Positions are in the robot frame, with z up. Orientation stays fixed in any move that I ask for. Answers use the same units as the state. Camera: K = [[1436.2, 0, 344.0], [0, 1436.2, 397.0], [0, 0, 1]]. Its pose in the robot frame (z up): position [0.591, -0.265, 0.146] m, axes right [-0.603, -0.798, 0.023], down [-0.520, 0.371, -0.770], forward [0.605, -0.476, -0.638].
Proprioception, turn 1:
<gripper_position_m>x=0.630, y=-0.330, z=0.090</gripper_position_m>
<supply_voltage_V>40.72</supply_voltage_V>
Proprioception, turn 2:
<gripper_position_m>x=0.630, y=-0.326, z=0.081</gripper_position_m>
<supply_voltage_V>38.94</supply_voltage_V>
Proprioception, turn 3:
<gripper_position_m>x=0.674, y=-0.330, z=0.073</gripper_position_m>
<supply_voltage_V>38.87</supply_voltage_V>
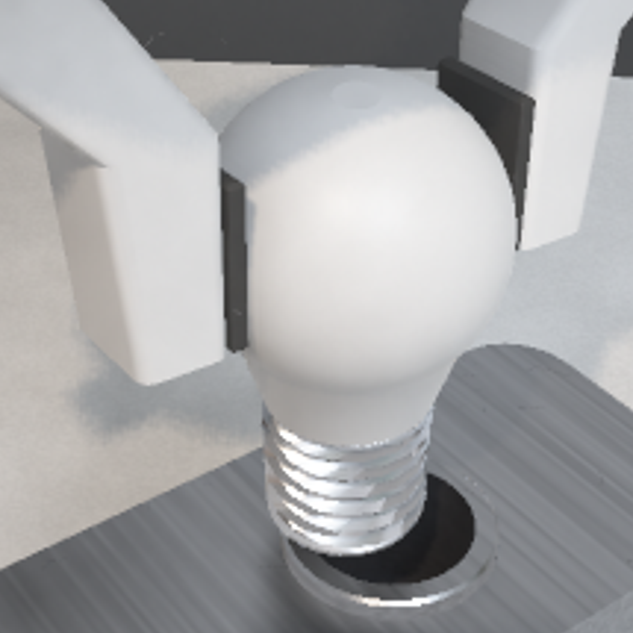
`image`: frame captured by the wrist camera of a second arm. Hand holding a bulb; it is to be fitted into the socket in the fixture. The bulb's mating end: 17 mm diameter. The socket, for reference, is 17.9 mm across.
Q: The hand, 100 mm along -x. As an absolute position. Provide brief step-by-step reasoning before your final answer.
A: Now at x=0.674, y=-0.330, z=0.073
Move by x=-0.100, y=0.000, z=0.000
x: 0.674 - 0.100 = 0.574
y: -0.330 + 0.000 = -0.330
z: 0.073 + 0.000 = 0.073
So: x=0.574, y=-0.330, z=0.073
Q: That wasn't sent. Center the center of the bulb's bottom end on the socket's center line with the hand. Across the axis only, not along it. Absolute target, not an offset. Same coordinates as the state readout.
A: x=0.670, y=-0.333, z=0.073
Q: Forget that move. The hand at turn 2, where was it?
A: x=0.630, y=-0.326, z=0.081
